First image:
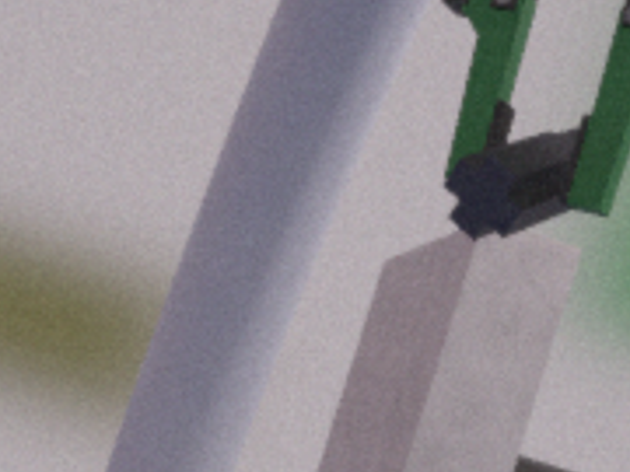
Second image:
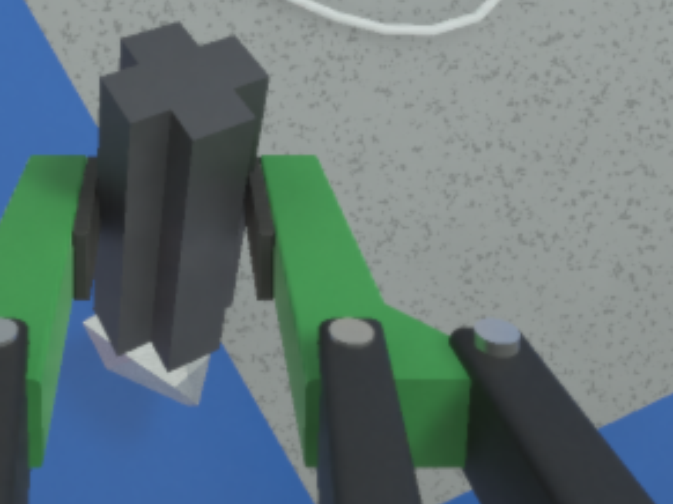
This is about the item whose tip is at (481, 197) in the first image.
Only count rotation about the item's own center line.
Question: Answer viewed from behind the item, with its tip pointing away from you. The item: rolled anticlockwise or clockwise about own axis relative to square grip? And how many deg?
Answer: 28° anticlockwise
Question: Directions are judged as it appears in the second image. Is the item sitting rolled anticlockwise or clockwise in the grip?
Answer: anticlockwise
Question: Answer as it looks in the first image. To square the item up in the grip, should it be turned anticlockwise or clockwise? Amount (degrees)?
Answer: 28° anticlockwise
